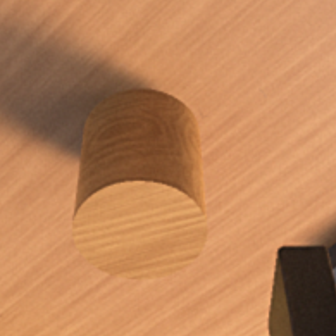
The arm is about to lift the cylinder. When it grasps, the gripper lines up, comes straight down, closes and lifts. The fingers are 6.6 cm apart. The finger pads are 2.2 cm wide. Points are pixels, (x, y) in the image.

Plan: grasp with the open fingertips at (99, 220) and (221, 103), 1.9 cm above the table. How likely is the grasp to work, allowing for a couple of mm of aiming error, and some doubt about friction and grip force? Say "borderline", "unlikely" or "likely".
likely
